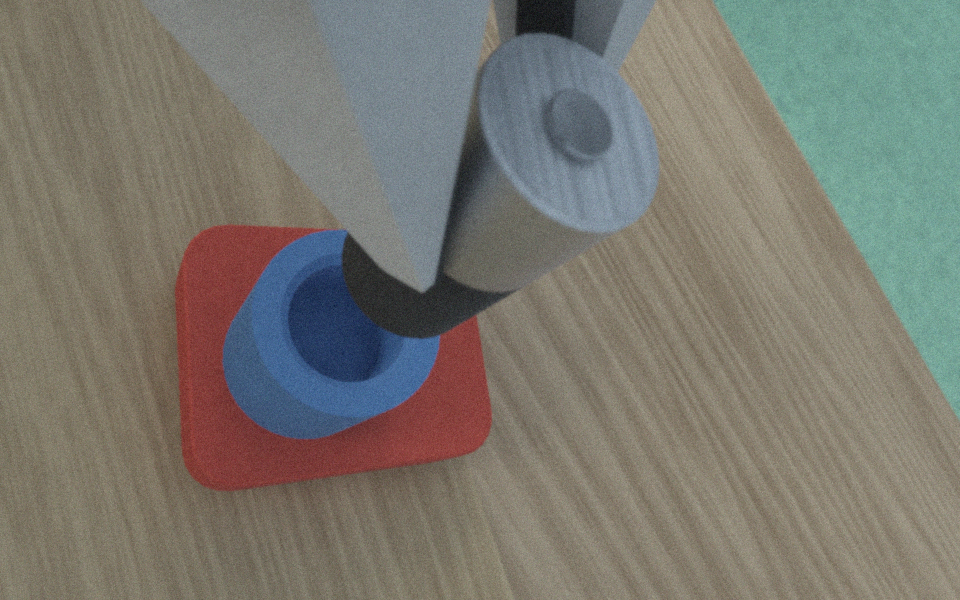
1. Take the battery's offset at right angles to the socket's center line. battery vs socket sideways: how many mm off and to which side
0.8 mm, right

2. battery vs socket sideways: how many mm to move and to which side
0.8 mm, left

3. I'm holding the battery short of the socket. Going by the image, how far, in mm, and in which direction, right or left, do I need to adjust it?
0.8 mm, left

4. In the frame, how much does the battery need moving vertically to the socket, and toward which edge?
0.9 mm, toward the bottom edge

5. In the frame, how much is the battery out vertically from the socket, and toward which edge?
0.9 mm, toward the top edge
